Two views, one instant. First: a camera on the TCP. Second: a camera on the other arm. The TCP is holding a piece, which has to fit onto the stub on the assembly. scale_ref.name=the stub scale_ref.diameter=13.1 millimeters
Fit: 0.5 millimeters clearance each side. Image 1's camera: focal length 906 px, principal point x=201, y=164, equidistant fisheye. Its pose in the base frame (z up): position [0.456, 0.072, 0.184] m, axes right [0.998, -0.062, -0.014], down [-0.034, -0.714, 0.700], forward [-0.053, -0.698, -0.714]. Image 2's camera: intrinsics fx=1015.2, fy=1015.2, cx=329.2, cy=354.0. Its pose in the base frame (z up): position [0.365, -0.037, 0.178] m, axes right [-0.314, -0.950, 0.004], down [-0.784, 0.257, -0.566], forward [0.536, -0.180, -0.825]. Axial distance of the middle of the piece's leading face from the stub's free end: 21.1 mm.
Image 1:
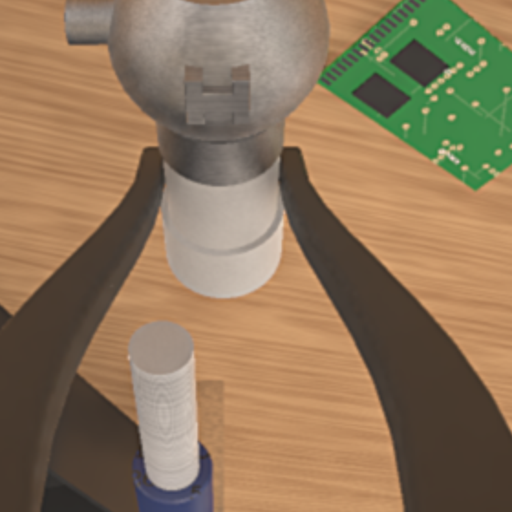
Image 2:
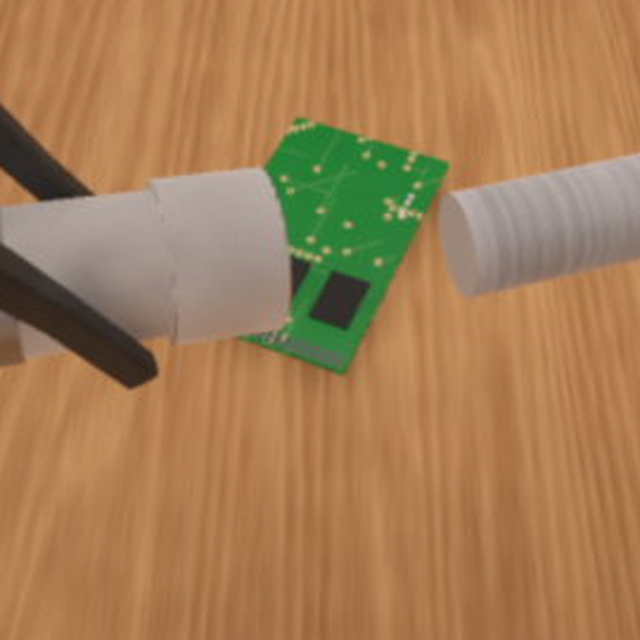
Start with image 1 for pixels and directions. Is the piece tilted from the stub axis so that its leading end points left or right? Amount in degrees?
1.3° right

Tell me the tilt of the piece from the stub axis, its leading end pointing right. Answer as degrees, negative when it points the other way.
+1.3

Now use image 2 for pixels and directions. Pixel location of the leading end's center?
x=269, y=249

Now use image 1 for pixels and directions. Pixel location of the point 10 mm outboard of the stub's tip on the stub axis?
x=158, y=318

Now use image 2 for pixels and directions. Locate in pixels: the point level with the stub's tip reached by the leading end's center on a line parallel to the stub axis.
x=419, y=217

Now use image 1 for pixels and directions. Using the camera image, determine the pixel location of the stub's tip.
x=160, y=347

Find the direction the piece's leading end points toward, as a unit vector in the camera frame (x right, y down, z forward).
[0.03, 0.62, 0.79]

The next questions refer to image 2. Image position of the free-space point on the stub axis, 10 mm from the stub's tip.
x=379, y=263

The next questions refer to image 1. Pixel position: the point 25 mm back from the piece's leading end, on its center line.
x=221, y=166

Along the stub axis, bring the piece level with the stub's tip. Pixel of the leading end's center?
x=223, y=315

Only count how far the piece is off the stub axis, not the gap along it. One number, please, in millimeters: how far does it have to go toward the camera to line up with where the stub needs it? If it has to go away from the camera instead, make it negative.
+7.3 mm

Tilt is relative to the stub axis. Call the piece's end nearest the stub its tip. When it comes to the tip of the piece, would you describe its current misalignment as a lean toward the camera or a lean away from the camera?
Away

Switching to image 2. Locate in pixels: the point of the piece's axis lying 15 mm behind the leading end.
x=156, y=264

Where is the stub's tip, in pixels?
x=457, y=246

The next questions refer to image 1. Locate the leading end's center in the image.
x=223, y=248
